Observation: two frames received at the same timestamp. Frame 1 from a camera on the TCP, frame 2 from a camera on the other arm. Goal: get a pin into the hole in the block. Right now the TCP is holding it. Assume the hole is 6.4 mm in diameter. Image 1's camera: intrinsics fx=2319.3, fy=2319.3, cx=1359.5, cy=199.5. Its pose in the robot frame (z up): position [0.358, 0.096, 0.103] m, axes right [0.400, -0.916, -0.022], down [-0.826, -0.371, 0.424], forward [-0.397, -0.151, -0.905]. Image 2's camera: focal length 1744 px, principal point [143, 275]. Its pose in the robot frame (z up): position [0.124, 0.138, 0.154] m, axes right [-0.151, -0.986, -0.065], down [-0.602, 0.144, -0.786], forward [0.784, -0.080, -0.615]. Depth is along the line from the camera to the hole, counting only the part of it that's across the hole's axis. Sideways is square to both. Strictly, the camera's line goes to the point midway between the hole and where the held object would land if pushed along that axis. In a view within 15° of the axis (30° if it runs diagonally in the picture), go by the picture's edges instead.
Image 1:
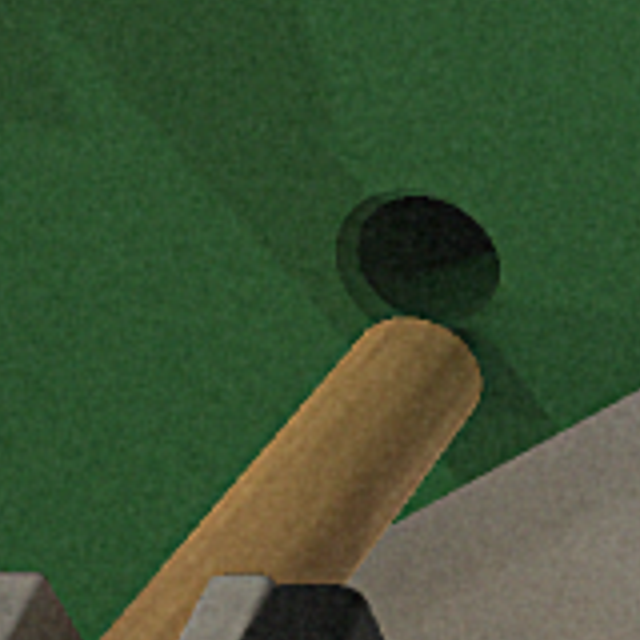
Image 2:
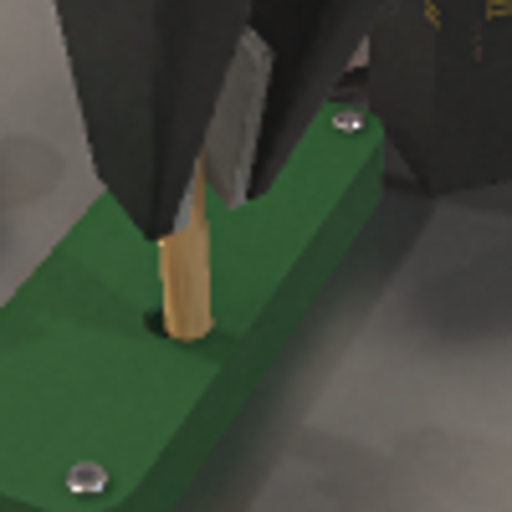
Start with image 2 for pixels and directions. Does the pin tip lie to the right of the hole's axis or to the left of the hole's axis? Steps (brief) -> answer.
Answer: Tip at [189, 329], hole at [172, 317]
Gap along the axis ≈ 1.1 mm
Pushed straight in, it lands at [189, 336]
Its miss has a component of 15.9 px to the right
Scale that way ≈ 7.8 px/mm
Offset = 15.9 / 7.8 = 2.0 mm
So: right
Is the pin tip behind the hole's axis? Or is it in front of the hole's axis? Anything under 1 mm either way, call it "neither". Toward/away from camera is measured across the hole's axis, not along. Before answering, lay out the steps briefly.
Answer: Image 2: tip at [189, 329], hole at [172, 317]
Image 1: tip at [423, 366], hole at [422, 267]
Let g be the gap along the axis, d the offset away from image 2's camera, and s the offset to the right in image 2
s ≈ 2.0 mm
In image 2 it looks -1.6 mm out along the axis: 0.77 g + 0.63 d = -1.6
In image 1 it looks 3.4 mm out along the axis: 0.57 g - 0.8 d - 0.18 s = 3.4
Solving: g = 1.1 mm, d = -3.9 mm
So: in front
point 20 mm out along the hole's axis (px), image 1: [213, 510]
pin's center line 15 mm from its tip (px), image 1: [276, 552]
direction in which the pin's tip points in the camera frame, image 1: [0.02, -0.42, 0.91]
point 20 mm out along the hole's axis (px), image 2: [163, 191]
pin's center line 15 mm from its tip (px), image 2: [183, 235]
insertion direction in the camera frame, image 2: [0.07, 0.79, 0.62]
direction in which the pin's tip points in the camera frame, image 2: [0.07, 0.79, 0.62]
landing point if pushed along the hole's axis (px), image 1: [433, 353]
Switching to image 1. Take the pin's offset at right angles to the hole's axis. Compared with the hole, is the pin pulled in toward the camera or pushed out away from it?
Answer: Pushed out
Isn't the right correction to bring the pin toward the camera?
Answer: Yes
